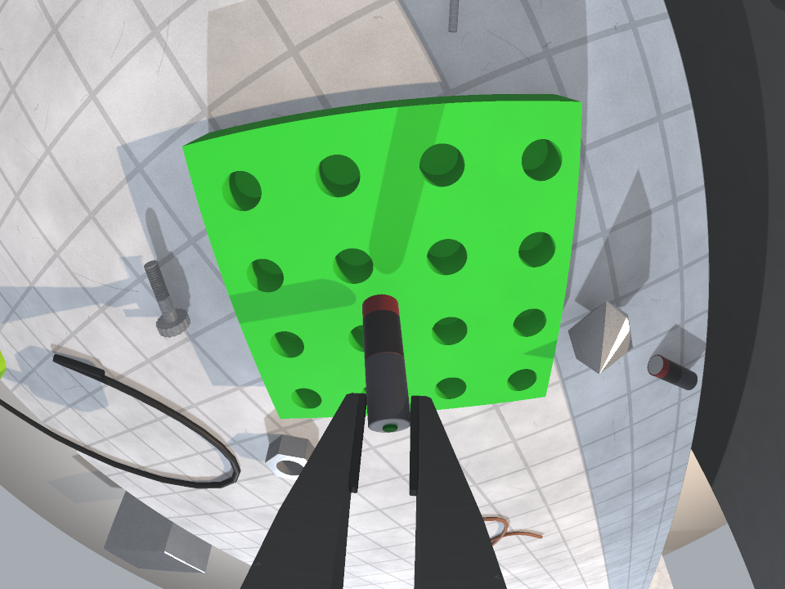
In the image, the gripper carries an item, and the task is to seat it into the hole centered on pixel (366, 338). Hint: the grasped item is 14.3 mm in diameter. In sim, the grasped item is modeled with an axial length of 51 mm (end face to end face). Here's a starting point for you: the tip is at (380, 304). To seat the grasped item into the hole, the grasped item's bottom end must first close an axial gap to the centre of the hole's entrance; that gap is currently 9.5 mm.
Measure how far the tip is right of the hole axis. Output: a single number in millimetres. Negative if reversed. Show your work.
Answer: Tip at (380, 304), hole at (366, 338)
Gap along the axis ≈ 9.5 mm
Pushed straight in, it lands at (380, 291)
Its miss has a component of 11.7 px right
Scale that way ≈ 2.32 px/mm
Offset = 11.7 / 2.32 = 5.0 mm
So: 5.0

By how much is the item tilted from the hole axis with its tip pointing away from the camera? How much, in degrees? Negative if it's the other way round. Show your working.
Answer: If it were straight, the item would be seen about 35° from end-on
It's seen about 53° from end-on
Its back end leans 53 - 35 = 18° farther from the camera, so its tip points closer to the camera
So: -18

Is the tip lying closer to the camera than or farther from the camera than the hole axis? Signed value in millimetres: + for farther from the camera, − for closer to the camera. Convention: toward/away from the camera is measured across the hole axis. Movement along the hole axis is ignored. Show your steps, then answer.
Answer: Tip at (380, 304), hole at (366, 338)
Gap along the axis ≈ 9.5 mm
Pushed straight in, it lands at (380, 291)
Its miss has a component of 47.9 px closer to the camera
Scale that way ≈ 1.87 px/mm
Offset = 47.9 / 1.87 = 25.6 mm
So: -25.6

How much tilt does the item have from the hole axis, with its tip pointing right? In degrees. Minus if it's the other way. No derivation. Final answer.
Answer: -5
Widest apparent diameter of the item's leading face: 36 px
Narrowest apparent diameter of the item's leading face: 22 px
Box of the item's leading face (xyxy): [362, 293, 398, 315]
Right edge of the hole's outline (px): (384, 339)
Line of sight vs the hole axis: 40 degrees
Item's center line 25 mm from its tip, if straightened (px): (378, 346)
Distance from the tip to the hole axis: 26.1 mm
